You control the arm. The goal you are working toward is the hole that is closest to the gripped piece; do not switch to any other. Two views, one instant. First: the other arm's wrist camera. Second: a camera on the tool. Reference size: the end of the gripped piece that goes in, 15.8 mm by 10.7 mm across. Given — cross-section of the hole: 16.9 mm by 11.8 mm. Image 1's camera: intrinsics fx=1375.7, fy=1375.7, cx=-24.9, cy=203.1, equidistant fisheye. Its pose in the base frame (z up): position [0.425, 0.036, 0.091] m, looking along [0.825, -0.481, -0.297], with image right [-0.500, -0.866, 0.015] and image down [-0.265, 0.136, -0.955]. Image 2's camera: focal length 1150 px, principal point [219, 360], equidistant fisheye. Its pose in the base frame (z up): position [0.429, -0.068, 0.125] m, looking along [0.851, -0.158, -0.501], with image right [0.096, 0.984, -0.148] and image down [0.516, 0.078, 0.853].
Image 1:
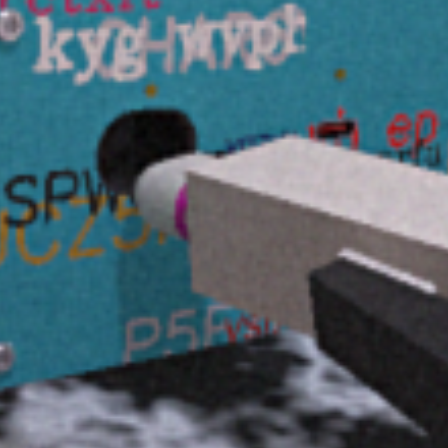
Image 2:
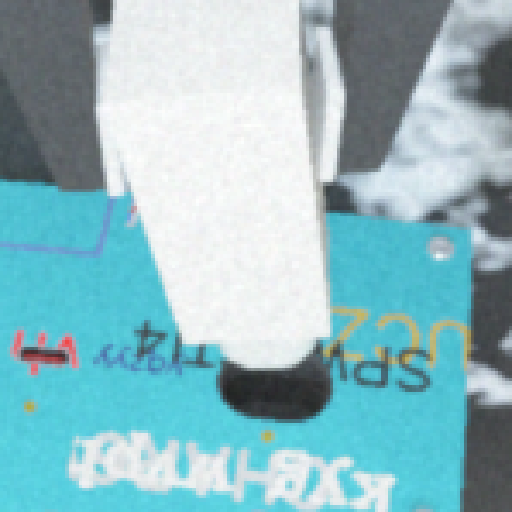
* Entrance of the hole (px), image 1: [147, 151]
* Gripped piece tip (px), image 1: [166, 187]
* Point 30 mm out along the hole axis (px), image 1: [266, 205]
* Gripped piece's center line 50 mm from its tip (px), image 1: [417, 267]
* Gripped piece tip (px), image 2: [269, 343]
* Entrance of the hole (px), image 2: [275, 383]
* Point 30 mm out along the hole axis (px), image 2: [279, 274]
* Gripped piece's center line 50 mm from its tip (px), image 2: [227, 142]
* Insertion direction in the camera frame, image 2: [0.02, 0.51, 0.86]
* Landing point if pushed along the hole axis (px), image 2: [269, 354]
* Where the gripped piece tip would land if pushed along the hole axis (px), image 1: [154, 182]
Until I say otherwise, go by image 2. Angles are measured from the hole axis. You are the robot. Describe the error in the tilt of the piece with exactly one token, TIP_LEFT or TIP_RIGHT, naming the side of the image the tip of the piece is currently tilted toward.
TIP_RIGHT
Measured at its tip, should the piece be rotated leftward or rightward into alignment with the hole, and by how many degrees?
Leftward, 6°
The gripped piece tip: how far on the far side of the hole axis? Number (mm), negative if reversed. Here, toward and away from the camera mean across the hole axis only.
5.2
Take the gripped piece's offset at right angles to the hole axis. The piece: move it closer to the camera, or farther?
Closer
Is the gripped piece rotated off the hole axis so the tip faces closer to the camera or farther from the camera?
Farther
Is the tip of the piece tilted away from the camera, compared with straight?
Yes
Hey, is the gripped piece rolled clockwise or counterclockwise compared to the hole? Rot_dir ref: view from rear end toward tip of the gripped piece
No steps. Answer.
Counterclockwise
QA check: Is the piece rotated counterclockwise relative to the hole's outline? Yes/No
Yes
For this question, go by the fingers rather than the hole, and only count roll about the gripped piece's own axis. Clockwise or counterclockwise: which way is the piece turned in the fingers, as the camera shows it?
clockwise
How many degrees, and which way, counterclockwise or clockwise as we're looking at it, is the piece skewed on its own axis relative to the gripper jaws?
6 degrees clockwise
